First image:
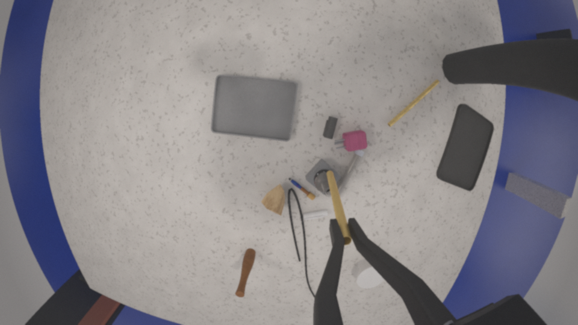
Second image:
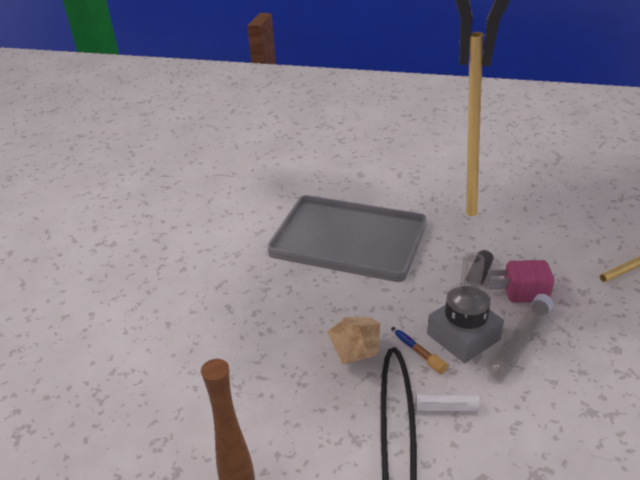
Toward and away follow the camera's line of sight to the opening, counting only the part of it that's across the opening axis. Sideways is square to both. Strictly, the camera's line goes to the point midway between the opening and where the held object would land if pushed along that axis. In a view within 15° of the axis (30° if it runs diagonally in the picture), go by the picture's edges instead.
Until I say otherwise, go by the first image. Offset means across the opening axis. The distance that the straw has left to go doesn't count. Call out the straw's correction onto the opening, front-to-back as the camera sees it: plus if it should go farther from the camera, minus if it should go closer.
+32.7 mm

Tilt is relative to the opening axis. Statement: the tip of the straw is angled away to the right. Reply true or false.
true

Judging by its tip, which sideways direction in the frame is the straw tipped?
Right

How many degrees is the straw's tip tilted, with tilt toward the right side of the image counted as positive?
5°
